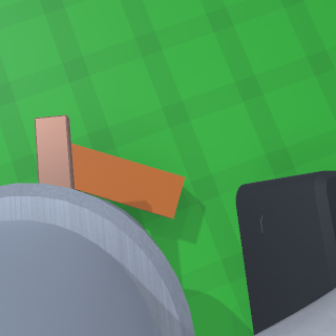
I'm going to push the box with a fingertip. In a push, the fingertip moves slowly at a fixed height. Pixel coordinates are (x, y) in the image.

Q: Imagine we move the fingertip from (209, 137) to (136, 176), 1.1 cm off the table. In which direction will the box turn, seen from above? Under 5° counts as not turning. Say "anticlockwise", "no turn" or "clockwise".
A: clockwise
